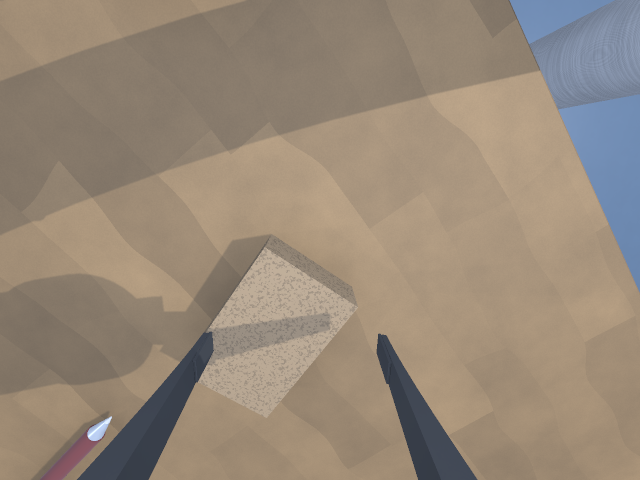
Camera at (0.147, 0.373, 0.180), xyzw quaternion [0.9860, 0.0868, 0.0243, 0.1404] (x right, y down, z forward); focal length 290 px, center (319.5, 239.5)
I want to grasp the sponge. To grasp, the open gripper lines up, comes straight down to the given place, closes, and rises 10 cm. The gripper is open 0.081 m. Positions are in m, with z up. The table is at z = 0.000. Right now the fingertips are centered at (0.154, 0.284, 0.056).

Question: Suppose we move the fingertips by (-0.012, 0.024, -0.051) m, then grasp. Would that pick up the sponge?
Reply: No.

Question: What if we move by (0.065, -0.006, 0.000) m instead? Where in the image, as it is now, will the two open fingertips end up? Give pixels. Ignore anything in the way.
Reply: (340, 369) and (495, 370)

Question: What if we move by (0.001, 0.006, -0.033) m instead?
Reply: (234, 298) and (369, 301)

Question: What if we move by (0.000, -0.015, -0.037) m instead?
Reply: (230, 325) and (359, 327)

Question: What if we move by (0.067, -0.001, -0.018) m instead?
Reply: (343, 338) and (483, 340)
